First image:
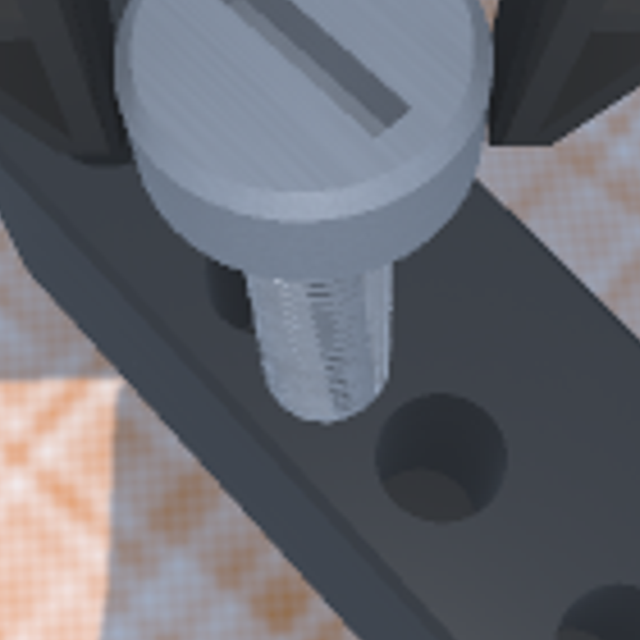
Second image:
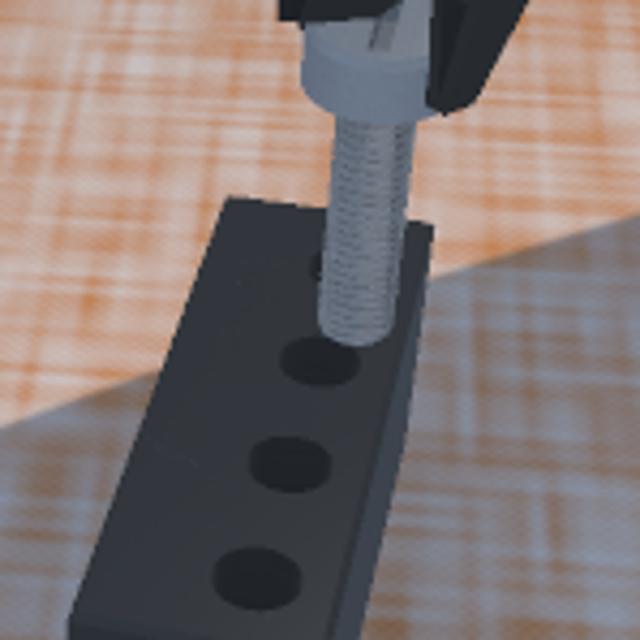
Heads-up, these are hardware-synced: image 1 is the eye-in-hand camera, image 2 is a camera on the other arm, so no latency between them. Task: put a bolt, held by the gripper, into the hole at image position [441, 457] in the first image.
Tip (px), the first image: [325, 363]
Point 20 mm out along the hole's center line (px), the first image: [463, 386]
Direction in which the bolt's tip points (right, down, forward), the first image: [0.12, 0.28, 0.95]
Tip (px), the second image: [354, 323]
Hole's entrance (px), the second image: [319, 361]
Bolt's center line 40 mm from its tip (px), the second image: [382, 60]
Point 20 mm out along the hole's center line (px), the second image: [331, 242]
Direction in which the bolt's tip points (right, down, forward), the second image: [0.06, 0.72, 0.69]
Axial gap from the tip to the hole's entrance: 14.5 mm
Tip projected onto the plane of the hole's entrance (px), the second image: [345, 408]
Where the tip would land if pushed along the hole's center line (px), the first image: [324, 417]
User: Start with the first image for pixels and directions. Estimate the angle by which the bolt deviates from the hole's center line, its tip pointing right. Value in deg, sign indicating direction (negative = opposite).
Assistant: 2
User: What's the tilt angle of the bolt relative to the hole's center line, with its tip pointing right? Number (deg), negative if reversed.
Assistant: 2
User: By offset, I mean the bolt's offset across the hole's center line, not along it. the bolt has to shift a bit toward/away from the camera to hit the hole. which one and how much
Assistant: toward, 1.9 mm
